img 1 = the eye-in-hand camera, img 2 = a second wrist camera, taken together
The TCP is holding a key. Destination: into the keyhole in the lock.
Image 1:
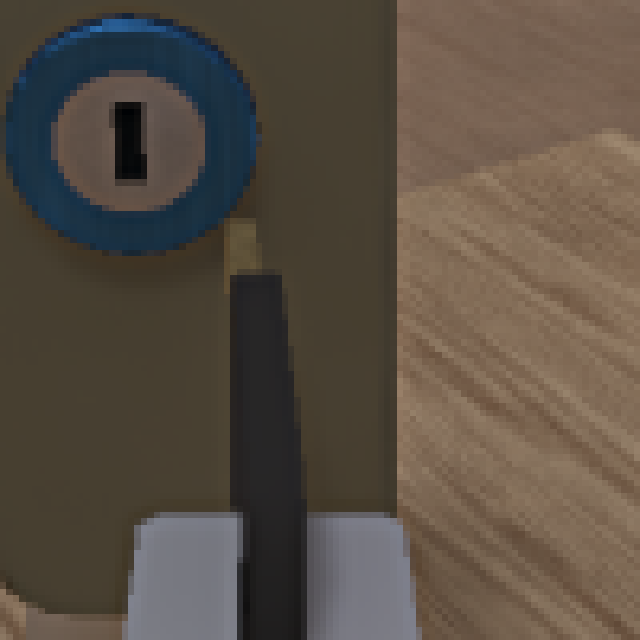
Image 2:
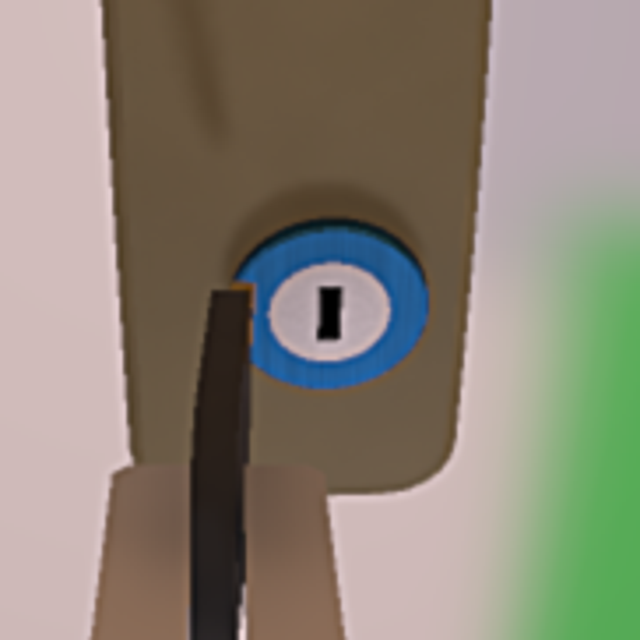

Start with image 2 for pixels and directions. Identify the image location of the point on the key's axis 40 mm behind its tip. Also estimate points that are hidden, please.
[218, 534]
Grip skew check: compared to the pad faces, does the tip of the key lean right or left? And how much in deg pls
Right, 4°
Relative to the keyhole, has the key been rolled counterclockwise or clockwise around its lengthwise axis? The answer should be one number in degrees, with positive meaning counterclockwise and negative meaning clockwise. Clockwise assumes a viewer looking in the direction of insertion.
-1
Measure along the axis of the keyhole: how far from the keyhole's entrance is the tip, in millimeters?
4.5 mm
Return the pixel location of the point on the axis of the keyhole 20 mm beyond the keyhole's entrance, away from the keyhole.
[343, 435]
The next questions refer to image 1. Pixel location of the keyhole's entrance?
[129, 143]
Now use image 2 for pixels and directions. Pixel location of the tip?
[243, 290]
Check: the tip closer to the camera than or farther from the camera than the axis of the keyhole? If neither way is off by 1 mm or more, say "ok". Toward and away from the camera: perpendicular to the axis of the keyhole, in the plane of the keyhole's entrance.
Closer
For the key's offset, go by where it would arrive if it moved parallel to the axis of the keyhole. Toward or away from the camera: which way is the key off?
Toward the camera
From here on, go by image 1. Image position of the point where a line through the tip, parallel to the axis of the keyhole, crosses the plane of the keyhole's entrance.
[240, 209]
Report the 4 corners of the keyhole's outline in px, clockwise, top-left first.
[112, 103], [143, 103], [146, 181], [116, 182]
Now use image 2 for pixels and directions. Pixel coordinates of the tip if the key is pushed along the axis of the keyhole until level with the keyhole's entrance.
[243, 266]
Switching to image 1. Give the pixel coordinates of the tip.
[239, 234]
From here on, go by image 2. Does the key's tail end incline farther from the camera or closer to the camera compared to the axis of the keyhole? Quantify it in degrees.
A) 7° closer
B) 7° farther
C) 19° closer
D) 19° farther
A
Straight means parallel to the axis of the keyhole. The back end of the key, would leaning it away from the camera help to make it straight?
Yes
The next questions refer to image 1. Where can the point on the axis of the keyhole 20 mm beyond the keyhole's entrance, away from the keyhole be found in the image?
[107, 260]
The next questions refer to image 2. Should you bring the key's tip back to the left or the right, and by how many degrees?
The left, 3°
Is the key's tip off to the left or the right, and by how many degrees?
The right, 3°
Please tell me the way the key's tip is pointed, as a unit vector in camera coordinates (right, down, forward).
[0.07, -0.28, 0.96]
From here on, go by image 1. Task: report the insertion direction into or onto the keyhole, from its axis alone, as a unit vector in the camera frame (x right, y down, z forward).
[0.00, -0.31, 0.95]
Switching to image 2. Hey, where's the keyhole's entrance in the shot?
[329, 313]
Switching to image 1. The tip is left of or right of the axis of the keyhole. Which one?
Right
